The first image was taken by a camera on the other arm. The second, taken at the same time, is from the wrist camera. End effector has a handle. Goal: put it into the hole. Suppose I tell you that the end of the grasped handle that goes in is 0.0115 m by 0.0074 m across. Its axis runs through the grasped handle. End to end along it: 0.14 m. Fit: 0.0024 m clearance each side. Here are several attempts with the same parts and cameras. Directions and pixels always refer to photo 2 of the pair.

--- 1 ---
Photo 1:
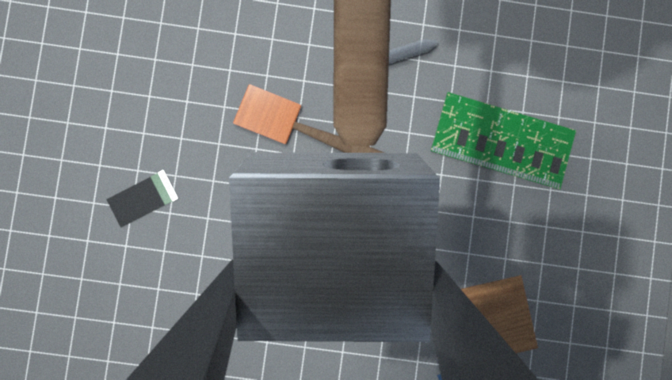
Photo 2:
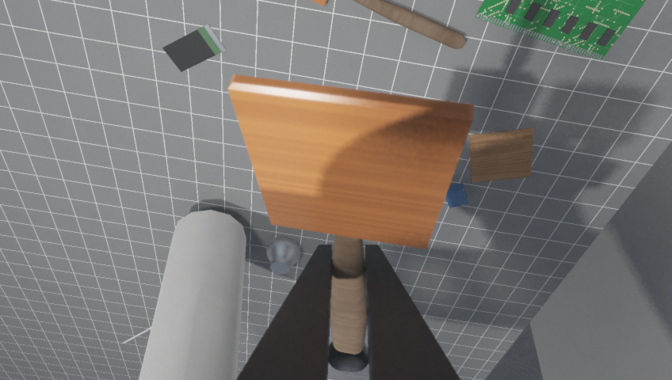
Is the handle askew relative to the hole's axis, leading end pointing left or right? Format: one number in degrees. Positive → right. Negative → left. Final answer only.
0
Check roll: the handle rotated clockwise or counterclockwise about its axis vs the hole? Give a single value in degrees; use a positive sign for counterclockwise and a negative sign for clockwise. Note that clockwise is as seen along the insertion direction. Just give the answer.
-4
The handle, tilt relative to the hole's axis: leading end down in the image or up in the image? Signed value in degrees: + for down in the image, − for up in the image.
0
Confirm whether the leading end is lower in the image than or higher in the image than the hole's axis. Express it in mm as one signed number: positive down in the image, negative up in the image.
-3
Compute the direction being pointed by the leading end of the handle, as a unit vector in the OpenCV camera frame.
[0.02, 0.50, 0.87]

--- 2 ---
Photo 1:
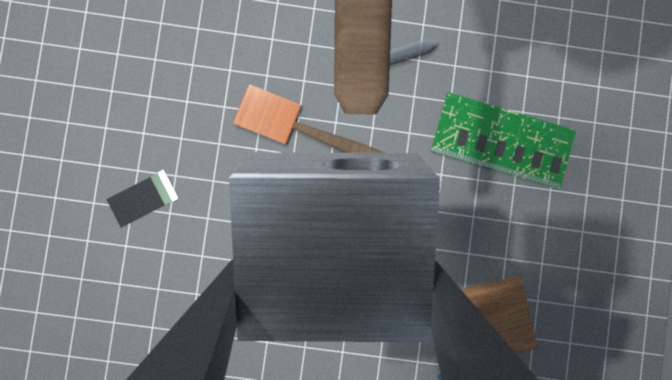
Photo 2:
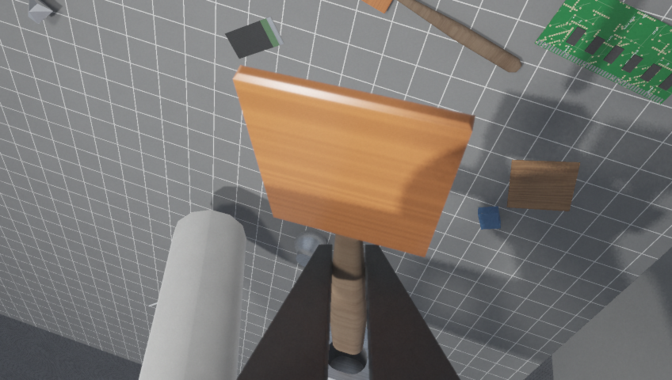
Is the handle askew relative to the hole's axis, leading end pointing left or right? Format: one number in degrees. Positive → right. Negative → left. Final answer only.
0
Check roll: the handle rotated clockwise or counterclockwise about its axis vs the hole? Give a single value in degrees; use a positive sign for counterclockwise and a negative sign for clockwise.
0
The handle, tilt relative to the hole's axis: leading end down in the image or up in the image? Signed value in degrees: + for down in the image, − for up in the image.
0
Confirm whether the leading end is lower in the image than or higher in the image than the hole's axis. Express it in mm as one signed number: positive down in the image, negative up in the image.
-2
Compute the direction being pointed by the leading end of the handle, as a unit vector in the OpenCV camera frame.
[0.02, 0.50, 0.87]

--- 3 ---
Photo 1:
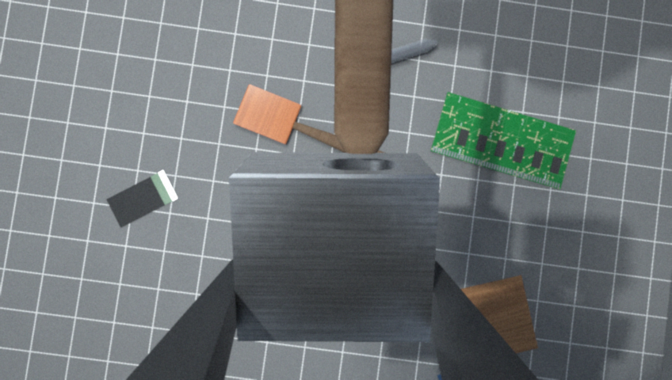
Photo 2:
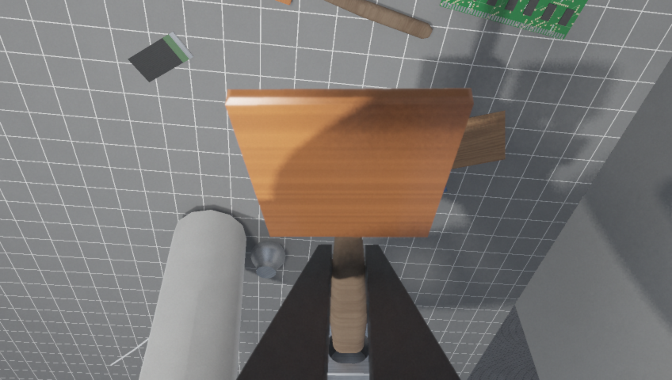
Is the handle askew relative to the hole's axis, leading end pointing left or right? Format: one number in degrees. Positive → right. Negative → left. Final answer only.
0
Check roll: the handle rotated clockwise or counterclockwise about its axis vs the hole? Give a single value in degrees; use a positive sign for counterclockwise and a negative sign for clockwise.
0
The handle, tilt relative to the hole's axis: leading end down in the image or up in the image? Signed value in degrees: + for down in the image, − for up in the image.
0
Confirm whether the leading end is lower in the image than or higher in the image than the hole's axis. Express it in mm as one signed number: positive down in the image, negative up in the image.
0
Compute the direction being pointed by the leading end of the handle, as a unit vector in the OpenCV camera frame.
[0.02, 0.50, 0.87]

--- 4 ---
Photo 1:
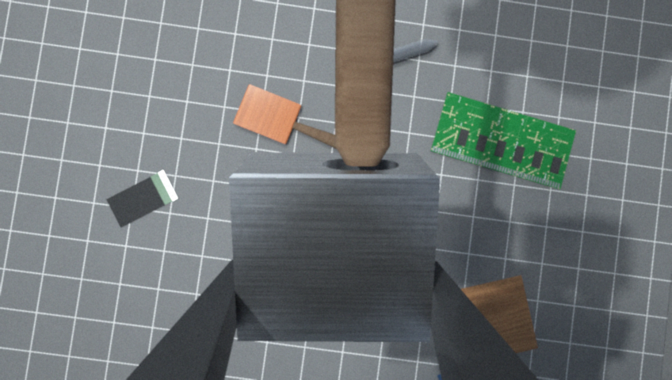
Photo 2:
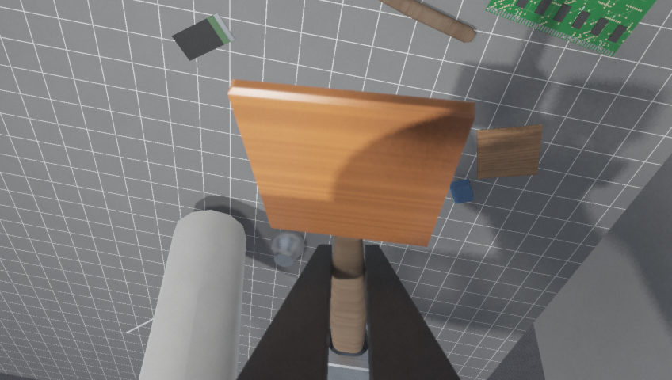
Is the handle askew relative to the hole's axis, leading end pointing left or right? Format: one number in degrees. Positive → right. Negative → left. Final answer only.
0
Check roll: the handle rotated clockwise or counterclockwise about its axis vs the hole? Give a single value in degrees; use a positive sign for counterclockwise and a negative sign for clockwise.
0
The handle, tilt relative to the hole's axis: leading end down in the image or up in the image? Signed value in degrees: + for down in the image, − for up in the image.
0
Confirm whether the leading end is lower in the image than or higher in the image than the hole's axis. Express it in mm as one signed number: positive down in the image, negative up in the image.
2
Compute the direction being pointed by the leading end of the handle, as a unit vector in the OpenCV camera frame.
[0.02, 0.49, 0.87]
